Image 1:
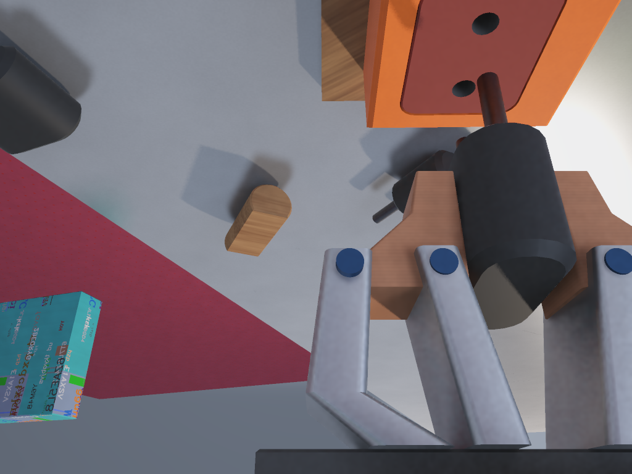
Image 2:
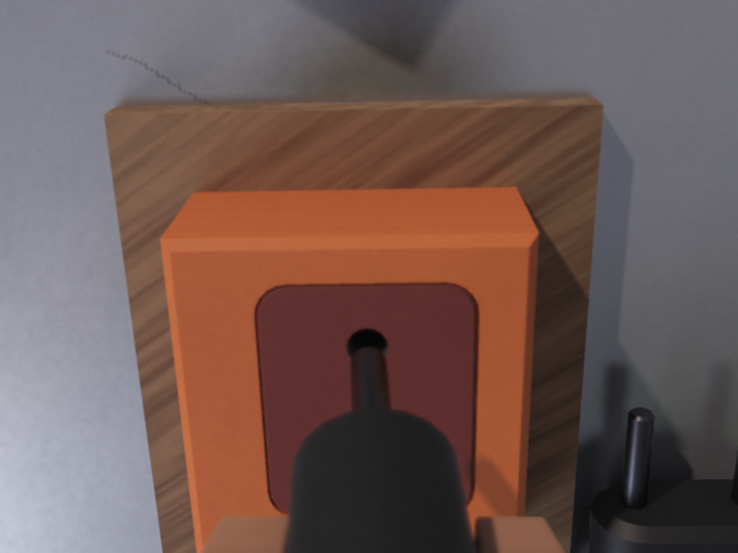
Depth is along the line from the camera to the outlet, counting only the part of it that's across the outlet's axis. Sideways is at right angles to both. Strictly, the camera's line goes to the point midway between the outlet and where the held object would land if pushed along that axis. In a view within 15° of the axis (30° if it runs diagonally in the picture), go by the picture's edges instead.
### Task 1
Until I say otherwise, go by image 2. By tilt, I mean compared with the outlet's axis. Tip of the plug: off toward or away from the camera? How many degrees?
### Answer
Toward, 4°

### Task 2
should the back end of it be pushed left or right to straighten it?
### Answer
left

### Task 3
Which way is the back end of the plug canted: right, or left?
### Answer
It's canted right.

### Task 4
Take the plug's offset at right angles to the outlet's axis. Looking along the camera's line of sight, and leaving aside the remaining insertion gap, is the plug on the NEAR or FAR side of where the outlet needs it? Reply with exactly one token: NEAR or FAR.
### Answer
NEAR
